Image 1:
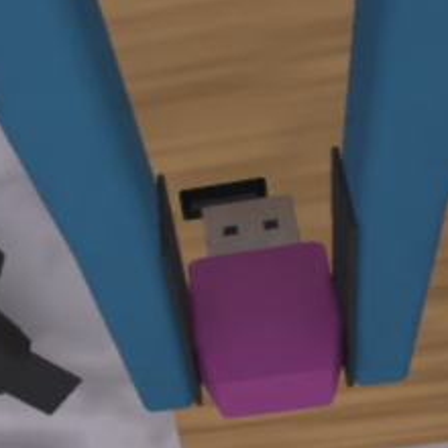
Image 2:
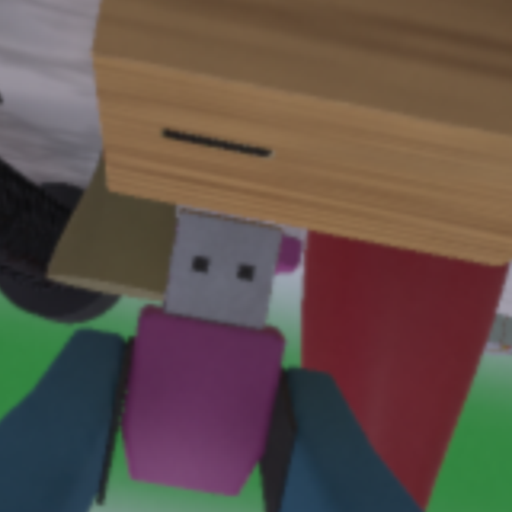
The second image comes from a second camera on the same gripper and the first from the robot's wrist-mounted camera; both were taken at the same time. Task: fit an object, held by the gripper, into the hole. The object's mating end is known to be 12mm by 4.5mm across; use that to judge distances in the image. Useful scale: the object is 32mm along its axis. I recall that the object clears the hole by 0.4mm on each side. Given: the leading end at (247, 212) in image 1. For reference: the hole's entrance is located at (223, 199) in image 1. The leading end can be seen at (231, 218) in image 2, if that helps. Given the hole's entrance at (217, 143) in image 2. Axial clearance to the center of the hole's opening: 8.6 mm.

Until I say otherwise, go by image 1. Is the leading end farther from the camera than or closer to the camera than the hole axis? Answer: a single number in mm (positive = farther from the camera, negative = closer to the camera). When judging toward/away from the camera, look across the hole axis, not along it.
-2.2
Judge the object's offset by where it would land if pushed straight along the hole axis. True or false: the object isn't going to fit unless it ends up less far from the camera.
False
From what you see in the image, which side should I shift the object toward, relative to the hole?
The left
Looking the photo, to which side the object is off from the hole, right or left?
Right
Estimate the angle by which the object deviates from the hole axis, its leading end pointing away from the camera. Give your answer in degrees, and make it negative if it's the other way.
-11.0
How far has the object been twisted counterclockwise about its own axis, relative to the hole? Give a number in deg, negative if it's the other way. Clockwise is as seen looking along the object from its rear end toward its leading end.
-0.2
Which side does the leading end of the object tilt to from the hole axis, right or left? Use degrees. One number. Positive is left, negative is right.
+0.7
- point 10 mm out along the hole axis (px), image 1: (227, 234)
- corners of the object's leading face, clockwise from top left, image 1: (201, 206), (291, 192), (292, 218), (206, 231)
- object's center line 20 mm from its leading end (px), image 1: (264, 319)
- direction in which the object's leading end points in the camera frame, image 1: [-0.03, -0.78, 0.63]
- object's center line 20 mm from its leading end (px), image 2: (201, 385)
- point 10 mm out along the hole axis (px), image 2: (201, 227)
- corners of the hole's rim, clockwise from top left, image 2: (164, 128), (272, 150), (268, 157), (163, 137)
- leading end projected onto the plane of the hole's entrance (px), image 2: (244, 145)
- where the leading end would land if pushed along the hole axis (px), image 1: (243, 182)
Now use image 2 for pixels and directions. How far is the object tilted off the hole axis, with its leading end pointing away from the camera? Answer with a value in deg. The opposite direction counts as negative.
-11.0
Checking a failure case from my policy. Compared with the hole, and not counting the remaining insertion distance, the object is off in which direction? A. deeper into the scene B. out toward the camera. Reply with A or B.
B
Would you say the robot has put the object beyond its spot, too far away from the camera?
No
